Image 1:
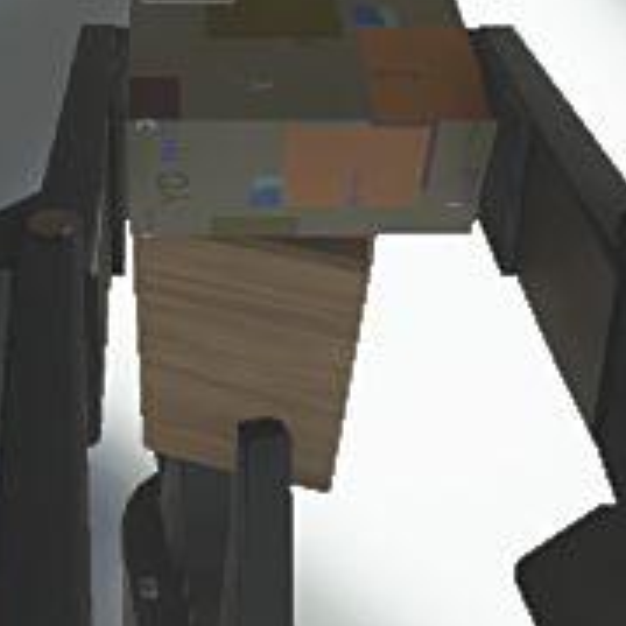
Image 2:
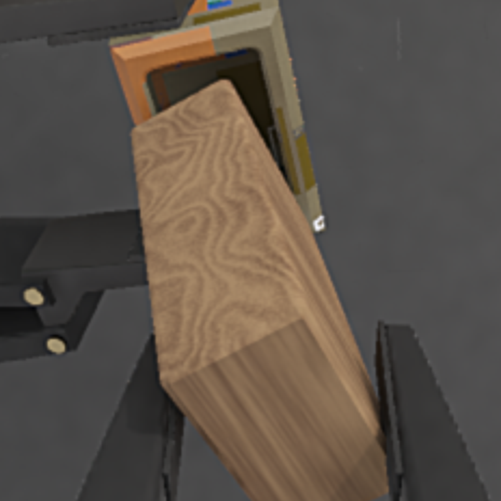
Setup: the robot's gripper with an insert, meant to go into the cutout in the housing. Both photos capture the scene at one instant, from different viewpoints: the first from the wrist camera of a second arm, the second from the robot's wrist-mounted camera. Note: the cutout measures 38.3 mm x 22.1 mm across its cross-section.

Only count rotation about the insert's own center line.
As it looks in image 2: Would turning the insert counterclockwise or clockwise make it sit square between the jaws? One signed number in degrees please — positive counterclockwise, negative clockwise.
-26
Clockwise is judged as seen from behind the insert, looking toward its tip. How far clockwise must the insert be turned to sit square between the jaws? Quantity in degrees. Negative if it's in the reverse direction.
26
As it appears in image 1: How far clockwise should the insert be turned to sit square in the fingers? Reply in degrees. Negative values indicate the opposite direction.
-26
